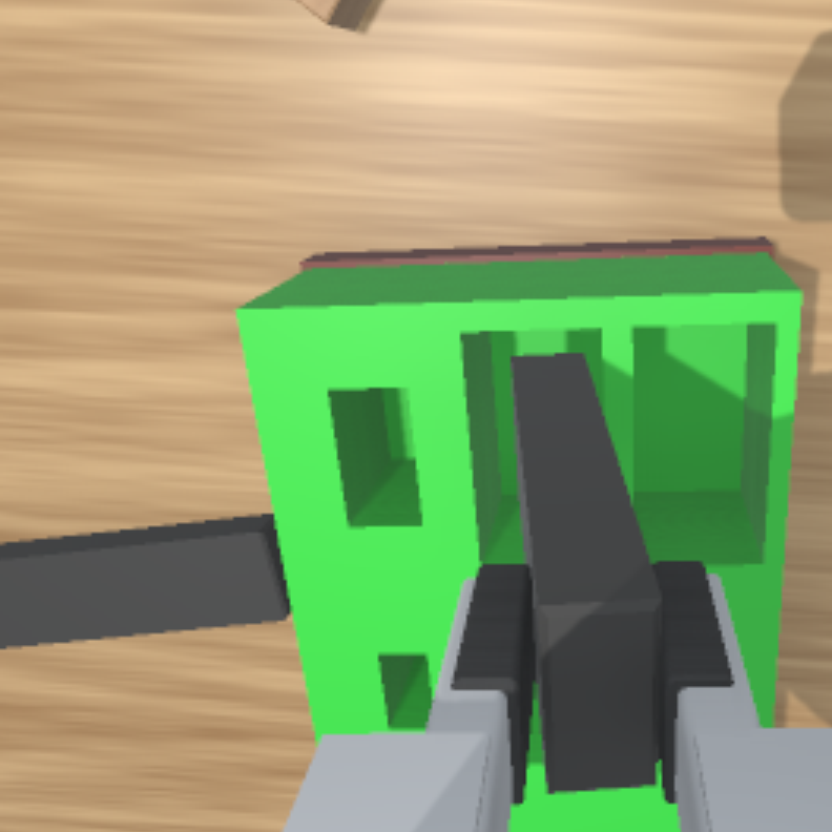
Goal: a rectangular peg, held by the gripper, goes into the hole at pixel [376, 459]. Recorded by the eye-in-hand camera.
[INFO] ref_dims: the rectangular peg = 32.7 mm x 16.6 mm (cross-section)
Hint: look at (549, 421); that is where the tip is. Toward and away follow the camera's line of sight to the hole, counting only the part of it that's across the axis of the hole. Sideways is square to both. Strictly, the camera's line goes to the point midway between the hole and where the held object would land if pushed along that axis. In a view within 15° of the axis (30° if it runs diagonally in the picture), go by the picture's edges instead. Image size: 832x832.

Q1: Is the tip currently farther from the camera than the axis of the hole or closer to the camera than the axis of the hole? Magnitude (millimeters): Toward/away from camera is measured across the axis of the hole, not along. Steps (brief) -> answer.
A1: Tip at (549, 421), hole at (376, 459)
Gap along the axis ≈ 3.6 mm
Pushed straight in, it lands at (550, 417)
Its miss has a component of 112.9 px closer to the camera
Scale that way ≈ 3.93 px/mm
Offset = 112.9 / 3.93 = 28.7 mm
=> 28.7 mm closer
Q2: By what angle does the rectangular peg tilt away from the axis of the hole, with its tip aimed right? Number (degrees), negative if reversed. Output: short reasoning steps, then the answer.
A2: Tip at (549, 421)
50 mm back along its center line: (566, 512)
If it were straight, that would be at (533, 496)
The difference has a component of 36.6 px right
At about 5.18 px/mm, that's 36.6 / 5.18 = 7.1 mm
Its back end leans asin(7.1 / 50) = 8° that way, so its tip points left
=> -8
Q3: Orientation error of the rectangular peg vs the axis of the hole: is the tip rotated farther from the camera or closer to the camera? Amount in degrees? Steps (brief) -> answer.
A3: Tip at (549, 421)
50 mm back along its center line: (566, 512)
If it were straight, that would be at (533, 496)
The difference has a component of 1.7 px farther from the camera
At about 4.9 px/mm, that's 1.7 / 4.9 = 0.3 mm
Its back end leans asin(0.3 / 50) = 0° that way
=> 0°
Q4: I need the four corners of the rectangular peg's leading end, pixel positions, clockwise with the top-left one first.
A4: (515, 359), (578, 356), (580, 479), (522, 482)
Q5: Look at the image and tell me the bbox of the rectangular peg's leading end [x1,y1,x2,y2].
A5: [515, 356, 580, 482]
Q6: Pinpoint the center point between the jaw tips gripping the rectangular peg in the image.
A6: (591, 618)
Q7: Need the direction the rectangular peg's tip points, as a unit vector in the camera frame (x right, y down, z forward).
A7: [-0.08, -0.52, 0.85]
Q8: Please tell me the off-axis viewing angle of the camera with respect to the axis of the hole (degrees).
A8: 23
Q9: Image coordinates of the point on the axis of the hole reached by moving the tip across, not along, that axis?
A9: (373, 464)
